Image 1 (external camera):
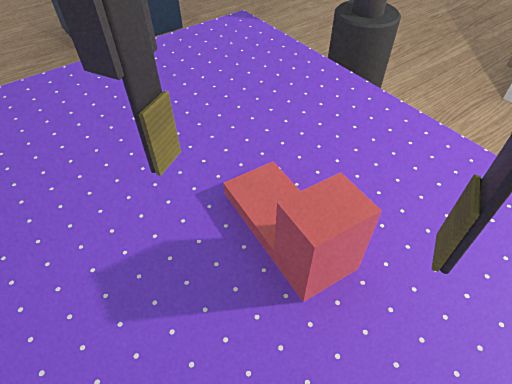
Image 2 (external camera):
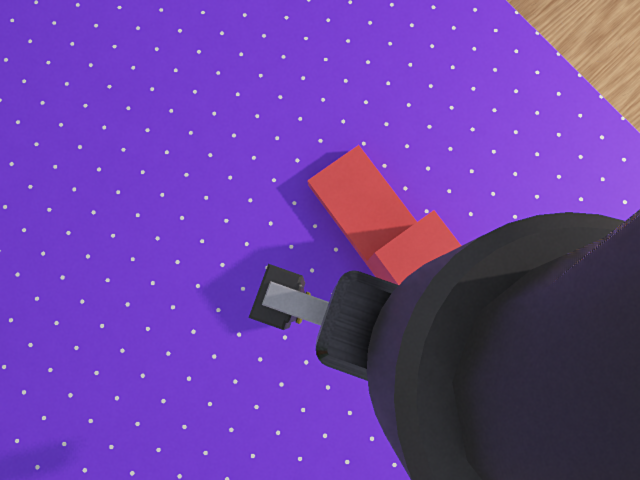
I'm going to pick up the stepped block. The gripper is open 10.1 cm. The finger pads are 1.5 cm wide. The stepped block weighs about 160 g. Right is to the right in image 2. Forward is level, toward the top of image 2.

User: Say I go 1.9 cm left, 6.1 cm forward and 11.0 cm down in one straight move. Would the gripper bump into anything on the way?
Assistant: Yes
